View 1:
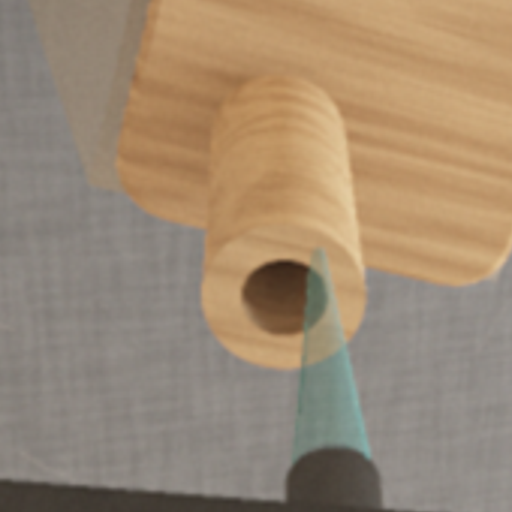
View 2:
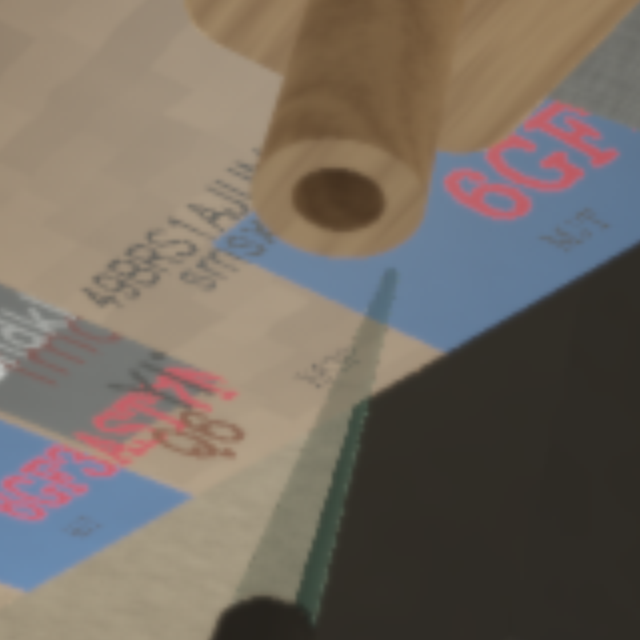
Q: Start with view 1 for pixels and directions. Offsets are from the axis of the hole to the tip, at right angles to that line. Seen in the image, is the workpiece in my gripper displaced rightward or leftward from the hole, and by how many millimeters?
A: Rightward, 3.2 mm
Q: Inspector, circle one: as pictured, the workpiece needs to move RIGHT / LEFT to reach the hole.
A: Left
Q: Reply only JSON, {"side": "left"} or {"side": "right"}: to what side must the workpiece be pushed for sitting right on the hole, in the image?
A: {"side": "left"}
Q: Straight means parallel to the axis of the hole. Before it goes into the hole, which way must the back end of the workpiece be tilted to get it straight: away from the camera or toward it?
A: The back end must be tilted 6° toward the camera.
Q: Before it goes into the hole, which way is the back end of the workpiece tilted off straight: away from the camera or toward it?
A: The back end is tilted 6° away from the camera.
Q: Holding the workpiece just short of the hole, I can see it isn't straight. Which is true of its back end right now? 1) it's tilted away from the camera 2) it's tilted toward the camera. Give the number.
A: 1
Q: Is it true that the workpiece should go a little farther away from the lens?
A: Yes
